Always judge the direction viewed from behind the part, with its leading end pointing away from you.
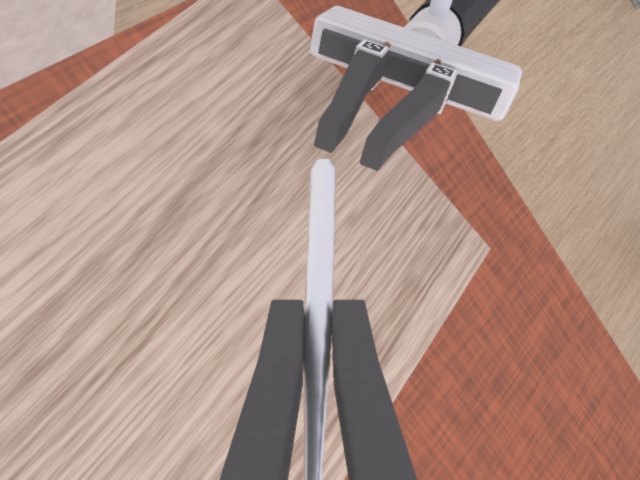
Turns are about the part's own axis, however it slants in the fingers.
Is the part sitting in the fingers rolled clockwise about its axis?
No
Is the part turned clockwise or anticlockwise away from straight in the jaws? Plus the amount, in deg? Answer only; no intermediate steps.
13° anticlockwise
